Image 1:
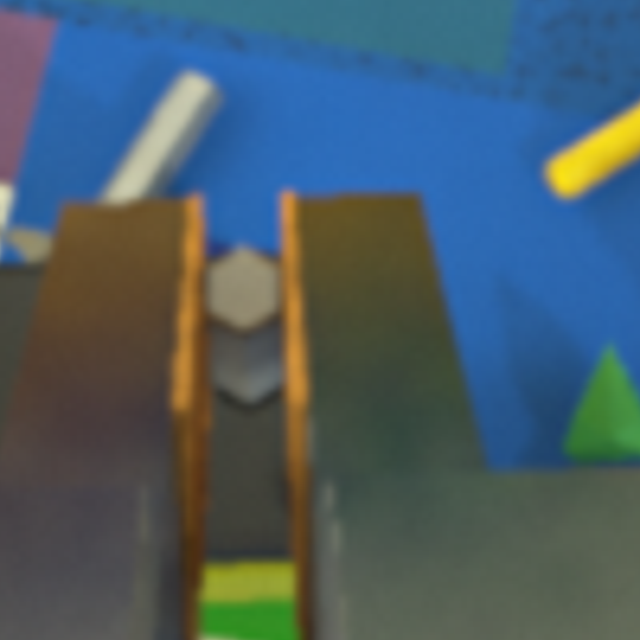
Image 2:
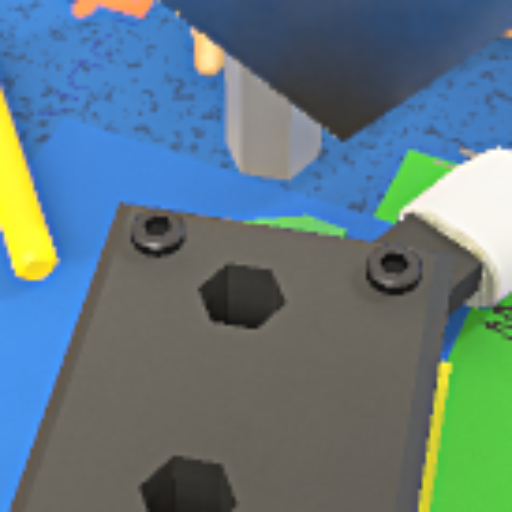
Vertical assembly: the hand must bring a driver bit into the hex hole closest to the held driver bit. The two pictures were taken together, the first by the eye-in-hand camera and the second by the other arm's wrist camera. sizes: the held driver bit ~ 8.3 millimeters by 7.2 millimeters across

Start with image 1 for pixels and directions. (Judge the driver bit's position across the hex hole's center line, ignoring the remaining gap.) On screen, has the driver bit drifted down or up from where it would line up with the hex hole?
Down
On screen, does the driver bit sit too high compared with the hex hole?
No
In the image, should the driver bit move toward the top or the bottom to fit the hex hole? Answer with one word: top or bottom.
top
